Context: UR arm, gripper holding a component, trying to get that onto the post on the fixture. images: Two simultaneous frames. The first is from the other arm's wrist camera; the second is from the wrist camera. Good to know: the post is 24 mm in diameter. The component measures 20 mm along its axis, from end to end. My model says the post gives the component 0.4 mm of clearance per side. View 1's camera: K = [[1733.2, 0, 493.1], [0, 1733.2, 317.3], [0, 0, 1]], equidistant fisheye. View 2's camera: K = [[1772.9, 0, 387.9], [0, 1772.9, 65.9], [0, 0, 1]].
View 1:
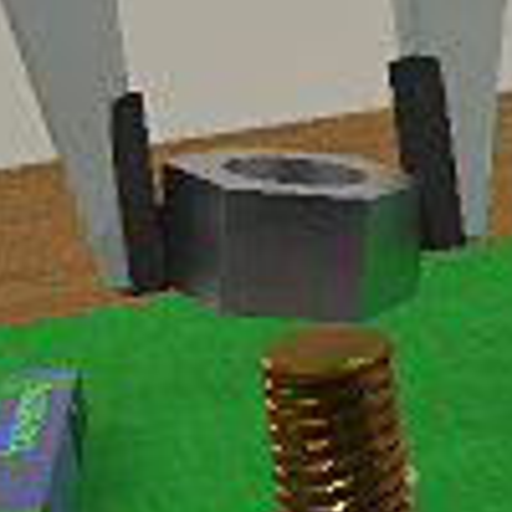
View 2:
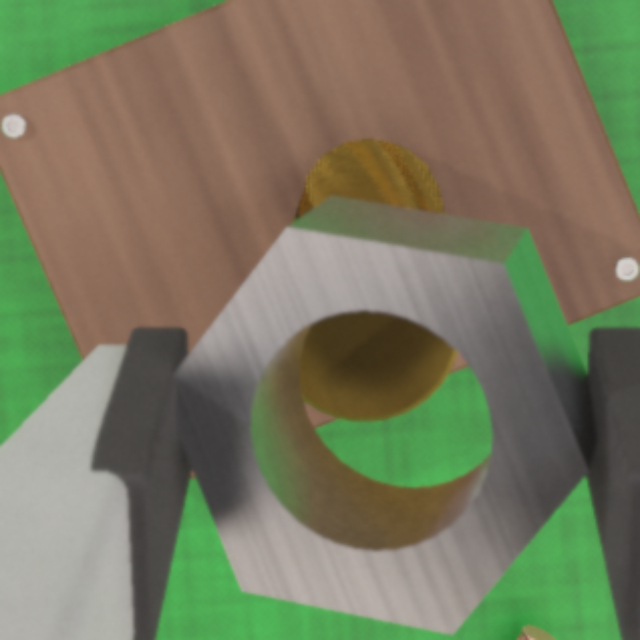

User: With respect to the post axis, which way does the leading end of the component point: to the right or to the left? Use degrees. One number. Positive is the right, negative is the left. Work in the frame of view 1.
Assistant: -11

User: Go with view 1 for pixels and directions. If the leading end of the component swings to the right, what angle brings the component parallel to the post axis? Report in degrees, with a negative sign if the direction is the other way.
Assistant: +11

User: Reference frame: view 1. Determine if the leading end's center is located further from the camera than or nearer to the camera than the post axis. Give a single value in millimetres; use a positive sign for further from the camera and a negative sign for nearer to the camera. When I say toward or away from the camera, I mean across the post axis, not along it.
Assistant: +3.0

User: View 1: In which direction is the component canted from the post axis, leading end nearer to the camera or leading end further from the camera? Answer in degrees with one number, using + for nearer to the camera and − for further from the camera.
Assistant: +2
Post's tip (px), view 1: (324, 345)
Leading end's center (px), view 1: (286, 289)
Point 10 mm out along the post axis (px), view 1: (318, 288)
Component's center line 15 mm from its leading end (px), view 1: (293, 202)
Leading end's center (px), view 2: (406, 378)
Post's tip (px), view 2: (363, 327)
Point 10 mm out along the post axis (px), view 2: (362, 347)
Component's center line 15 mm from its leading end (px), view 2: (380, 416)
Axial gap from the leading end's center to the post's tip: 9.6 mm
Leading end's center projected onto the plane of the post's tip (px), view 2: (406, 357)
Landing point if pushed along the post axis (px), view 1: (292, 343)

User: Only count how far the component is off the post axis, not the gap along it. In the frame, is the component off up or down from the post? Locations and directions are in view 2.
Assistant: down
